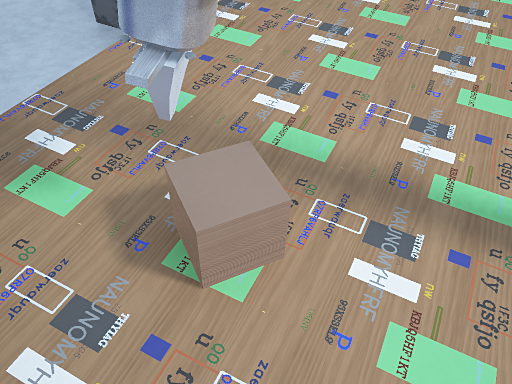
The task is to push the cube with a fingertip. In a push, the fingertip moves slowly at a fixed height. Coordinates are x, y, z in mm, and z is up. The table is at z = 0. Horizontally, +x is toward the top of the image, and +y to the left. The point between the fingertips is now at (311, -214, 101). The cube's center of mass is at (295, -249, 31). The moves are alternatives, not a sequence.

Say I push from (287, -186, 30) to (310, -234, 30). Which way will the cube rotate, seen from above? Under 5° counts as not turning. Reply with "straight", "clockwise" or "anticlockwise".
clockwise

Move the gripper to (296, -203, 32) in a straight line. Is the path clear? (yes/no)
no

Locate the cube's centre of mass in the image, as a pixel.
(226, 213)

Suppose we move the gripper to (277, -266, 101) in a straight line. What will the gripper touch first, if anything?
Nothing

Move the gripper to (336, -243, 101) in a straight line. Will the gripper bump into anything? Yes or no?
No

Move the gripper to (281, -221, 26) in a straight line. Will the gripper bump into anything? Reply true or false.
true

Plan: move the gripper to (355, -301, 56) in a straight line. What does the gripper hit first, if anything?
Nothing
